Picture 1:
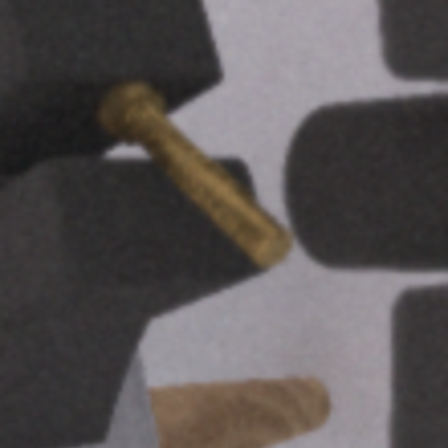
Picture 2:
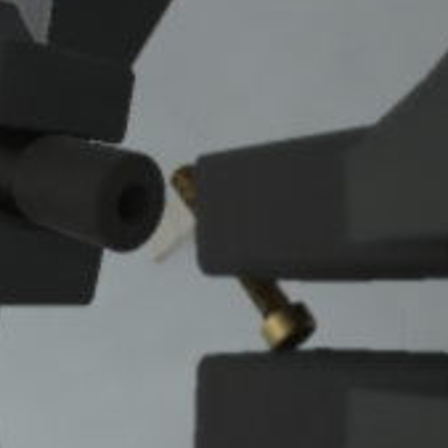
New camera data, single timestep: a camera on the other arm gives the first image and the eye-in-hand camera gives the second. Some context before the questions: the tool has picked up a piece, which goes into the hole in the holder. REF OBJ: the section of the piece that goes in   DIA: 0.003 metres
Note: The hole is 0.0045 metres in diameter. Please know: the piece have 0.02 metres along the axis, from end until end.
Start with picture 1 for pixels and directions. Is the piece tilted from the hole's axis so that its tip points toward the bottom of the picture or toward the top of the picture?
down
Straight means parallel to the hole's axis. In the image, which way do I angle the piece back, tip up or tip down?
Tip up
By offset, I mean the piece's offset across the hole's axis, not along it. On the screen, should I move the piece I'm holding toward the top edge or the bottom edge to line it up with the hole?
top
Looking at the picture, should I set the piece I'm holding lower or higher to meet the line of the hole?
higher
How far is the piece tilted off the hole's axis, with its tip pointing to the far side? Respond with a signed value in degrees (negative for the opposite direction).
0
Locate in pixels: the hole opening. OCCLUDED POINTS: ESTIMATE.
(335, 186)
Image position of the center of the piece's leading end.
(277, 250)
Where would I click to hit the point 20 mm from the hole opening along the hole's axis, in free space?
(136, 193)
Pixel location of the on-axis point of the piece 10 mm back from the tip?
(194, 170)
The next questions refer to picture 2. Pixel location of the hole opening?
(133, 203)
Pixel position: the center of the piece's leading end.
(181, 173)
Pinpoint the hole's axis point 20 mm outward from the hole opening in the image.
(297, 255)
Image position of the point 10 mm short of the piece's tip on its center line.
(238, 253)
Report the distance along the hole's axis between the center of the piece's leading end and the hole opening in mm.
5.4 mm
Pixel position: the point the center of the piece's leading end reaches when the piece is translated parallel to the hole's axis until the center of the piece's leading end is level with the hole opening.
(141, 164)
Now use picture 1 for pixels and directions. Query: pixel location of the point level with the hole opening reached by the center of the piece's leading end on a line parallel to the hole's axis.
(337, 251)
